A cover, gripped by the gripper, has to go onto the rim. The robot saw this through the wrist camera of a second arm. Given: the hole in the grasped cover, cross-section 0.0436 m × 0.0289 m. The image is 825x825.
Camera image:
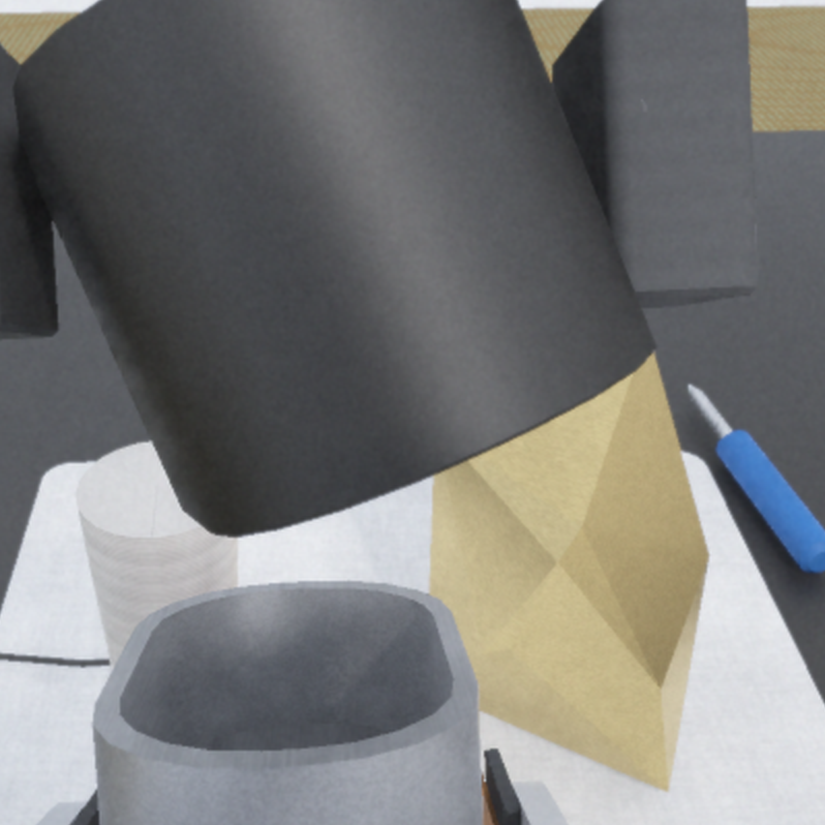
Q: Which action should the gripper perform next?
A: Swing the cover's tail end 20° right, pivoting on its leading end. Roll it 14° clockwise, as seen from its tail end. Move the cover 8.9 mm left. Then guide it straight on.
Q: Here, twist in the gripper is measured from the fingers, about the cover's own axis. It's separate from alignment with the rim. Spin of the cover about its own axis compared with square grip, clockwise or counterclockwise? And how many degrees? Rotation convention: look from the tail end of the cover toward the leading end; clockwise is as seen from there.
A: 14° counterclockwise
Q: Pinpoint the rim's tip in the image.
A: [290, 653]
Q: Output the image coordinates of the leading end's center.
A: [394, 432]
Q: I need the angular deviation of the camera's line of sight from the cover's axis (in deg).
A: 82
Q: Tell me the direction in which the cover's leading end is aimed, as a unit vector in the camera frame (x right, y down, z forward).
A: [0.39, 0.92, 0.09]
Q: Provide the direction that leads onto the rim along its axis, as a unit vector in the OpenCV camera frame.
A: [0.05, 0.99, 0.11]
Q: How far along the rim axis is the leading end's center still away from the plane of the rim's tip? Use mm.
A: 17.0 mm
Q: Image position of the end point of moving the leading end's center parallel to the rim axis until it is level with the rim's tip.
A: [404, 648]
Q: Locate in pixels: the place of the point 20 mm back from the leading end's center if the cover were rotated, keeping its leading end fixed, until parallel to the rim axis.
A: [383, 165]
